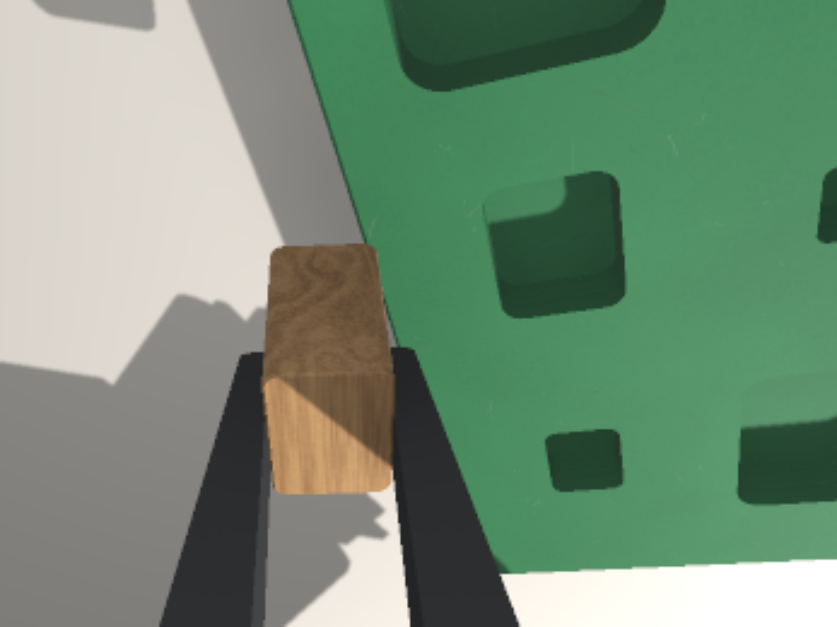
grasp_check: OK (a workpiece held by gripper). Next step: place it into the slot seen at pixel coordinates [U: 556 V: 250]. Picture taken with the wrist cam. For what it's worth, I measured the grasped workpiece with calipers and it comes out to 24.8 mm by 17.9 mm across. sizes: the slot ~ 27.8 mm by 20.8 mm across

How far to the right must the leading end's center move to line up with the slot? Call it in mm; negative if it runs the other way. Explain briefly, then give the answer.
Leading end at (325, 303), slot at (556, 250)
Gap along the axis ≈ 4.5 mm
Pushed straight in, it lands at (328, 287)
Its miss has a component of 227.7 px to the left
Scale that way ≈ 5.89 px/mm
Offset = 227.7 / 5.89 = 38.7 mm
Answer: 38.7
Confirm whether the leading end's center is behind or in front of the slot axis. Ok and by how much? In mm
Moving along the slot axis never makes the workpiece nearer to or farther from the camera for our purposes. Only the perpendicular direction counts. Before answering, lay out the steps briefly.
Leading end at (325, 303), slot at (556, 250)
Gap along the axis ≈ 4.5 mm
Pushed straight in, it lands at (328, 287)
Its miss has a component of 34.8 px away from the viewer
Scale that way ≈ 4.59 px/mm
Offset = 34.8 / 4.59 = 7.6 mm
Answer: behind, 7.6 mm
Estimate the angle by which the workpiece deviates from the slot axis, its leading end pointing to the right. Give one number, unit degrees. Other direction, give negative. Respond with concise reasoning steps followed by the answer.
Leading end at (325, 303)
30 mm back along its center line: (329, 430)
If it were straight, that would be at (302, 437)
The difference has a component of 28.6 px to the right
At about 6.88 px/mm, that's 28.6 / 6.88 = 4.2 mm
Its rear end leans asin(4.2 / 30) = 8° that way, so its leading end points to the left
Answer: -8
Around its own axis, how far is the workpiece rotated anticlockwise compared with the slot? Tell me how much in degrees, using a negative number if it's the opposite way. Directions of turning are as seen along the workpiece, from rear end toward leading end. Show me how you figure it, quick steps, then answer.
Across its leading end, its midline runs from (274, 305) to (376, 301)
Matched to the slot, that would run from (276, 315) to (374, 291)
So it's rolled about 15° clockwise
Answer: -15
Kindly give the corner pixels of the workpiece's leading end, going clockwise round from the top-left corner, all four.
(269, 245), (377, 241), (375, 355), (278, 358)
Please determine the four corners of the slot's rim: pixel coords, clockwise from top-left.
(478, 192), (617, 166), (627, 304), (504, 321)
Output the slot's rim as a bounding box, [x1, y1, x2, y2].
[478, 166, 627, 321]
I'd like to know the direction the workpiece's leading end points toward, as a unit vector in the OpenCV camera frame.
[-0.01, -0.59, 0.81]
